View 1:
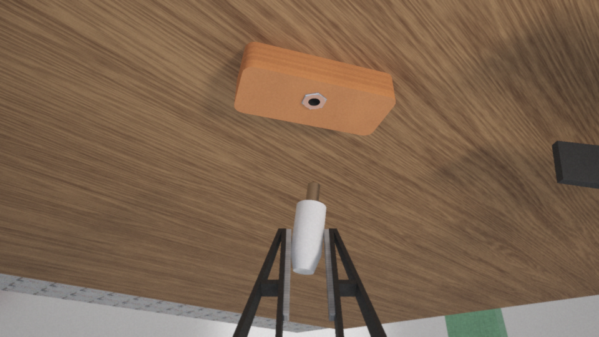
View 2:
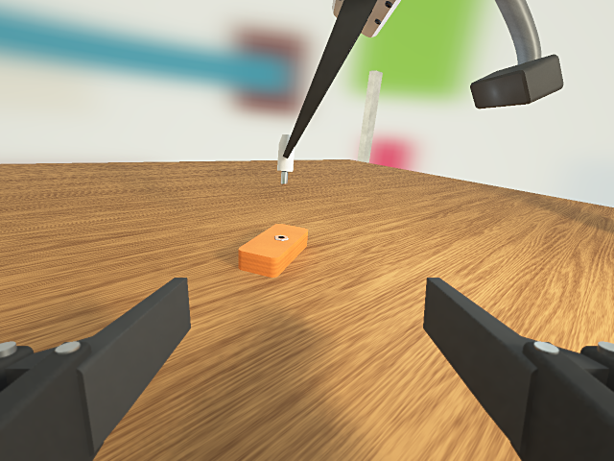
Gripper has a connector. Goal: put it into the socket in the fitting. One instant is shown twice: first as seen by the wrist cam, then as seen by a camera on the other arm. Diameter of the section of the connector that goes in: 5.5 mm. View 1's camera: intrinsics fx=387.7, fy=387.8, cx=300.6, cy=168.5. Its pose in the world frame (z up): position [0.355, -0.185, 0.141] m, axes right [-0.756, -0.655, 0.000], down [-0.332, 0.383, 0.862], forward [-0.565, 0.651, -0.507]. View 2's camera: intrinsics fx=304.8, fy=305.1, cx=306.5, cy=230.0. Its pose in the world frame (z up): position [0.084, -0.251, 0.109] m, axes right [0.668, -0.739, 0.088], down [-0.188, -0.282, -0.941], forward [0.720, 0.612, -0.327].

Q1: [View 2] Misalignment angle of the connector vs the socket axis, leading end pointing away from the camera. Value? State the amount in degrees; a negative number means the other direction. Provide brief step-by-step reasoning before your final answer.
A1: If it were straight, the connector would be seen about 79° from end-on
It's seen about 86° from end-on
Its tail end leans 86 - 79 = 7° farther from the camera, so its leading end points closer to the camera
Answer: -7
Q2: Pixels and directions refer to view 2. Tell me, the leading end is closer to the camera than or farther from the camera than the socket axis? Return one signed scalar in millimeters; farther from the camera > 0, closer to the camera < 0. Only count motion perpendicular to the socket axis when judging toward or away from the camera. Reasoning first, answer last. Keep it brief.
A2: View 2: leading end at (283, 184), socket at (281, 237)
View 1: leading end at (314, 183), socket at (314, 102)
Let g be the gap along the axis, d the offset away from view 2's camera, and s the offset to the right in view 2
s ≈ -0.7 mm
In view 2 it looks 42.2 mm out along the axis: 0.93 g + 0.35 d = 42.2
In view 1 it looks -0.7 mm across the axis (right is positive): -1.0 d - 0.04 s = -0.7
Solving: g = 45.1 mm, d = 0.7 mm
Answer: +0.7
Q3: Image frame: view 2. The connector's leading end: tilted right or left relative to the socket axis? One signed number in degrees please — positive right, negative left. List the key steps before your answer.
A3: Leading end at (283, 184)
30 mm back along its center line: (286, 146)
If it were straight, that would be at (286, 146)
The difference has a component of 0.3 px right
At about 1.29 px/mm, that's 0.3 / 1.29 = 0.2 mm
Its tail end leans asin(0.2 / 30) = 0° that way
Answer: 0
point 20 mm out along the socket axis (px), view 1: (314, 135)
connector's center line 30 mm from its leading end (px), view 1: (306, 250)
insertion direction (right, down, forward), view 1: [0.00, -0.86, 0.51]
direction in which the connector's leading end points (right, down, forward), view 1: [0.12, -0.86, 0.50]
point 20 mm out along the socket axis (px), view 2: (282, 214)
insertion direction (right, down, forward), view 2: [-0.09, 0.94, 0.33]
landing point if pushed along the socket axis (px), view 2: (280, 237)
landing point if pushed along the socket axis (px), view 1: (312, 103)
